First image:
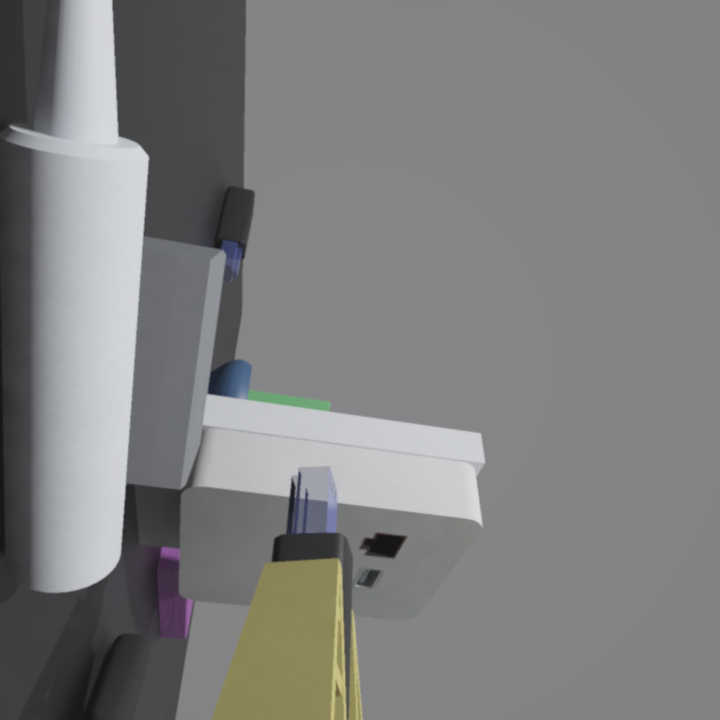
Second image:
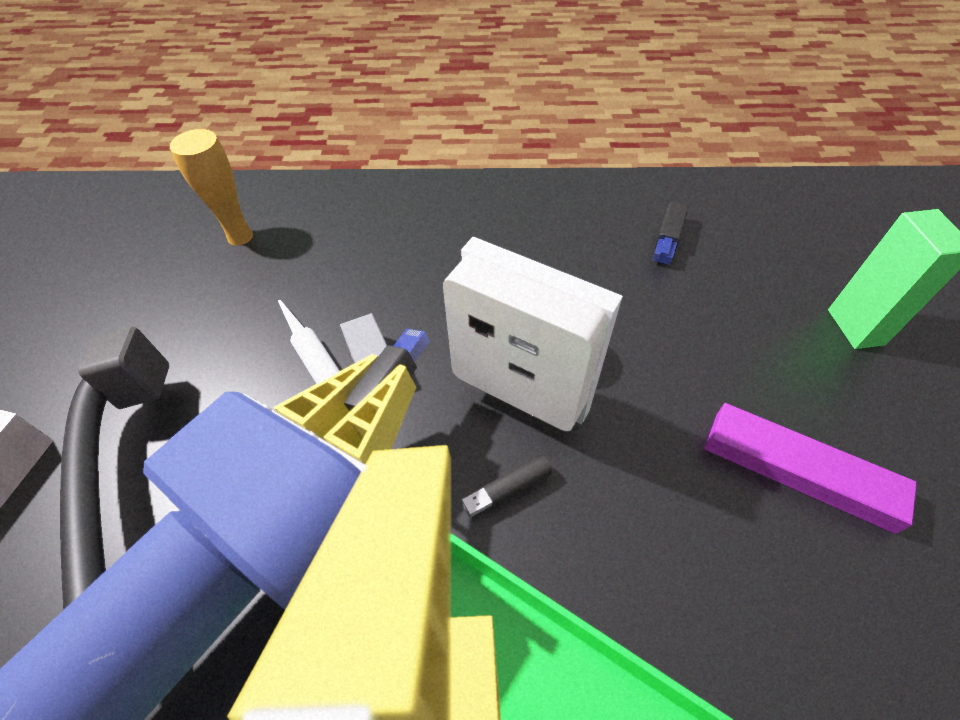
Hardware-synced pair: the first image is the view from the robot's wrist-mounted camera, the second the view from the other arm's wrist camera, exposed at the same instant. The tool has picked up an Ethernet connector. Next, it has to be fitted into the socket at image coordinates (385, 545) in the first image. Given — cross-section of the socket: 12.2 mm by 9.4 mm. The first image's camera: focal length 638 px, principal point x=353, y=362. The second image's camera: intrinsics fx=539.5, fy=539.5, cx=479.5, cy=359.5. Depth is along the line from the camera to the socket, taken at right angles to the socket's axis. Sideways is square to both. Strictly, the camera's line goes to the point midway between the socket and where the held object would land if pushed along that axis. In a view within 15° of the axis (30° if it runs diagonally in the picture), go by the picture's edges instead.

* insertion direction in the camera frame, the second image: [0.52, -0.70, 0.49]
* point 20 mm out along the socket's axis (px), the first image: x=387, y=622
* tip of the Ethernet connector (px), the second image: x=418, y=334
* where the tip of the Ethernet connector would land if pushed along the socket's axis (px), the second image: x=422, y=329
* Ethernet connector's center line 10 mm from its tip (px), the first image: x=316, y=522

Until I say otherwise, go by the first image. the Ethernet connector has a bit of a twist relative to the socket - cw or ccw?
ccw
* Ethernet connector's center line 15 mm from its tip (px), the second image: x=402, y=356

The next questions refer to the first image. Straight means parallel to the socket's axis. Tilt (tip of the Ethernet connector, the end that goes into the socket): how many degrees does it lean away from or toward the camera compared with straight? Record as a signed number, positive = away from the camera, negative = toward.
-4°

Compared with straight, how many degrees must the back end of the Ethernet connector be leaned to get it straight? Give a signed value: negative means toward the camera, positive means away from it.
-4°
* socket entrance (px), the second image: x=481, y=326

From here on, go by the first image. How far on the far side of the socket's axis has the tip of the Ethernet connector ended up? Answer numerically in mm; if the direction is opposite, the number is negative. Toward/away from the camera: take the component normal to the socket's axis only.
-38.4

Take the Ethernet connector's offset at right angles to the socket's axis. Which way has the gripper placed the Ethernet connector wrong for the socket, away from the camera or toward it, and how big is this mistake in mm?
Toward the camera, 38.4 mm.
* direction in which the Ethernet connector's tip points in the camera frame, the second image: [0.46, -0.72, 0.51]
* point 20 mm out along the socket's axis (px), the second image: x=457, y=357
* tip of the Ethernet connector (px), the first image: x=318, y=479
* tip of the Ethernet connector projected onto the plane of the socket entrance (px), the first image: x=319, y=464
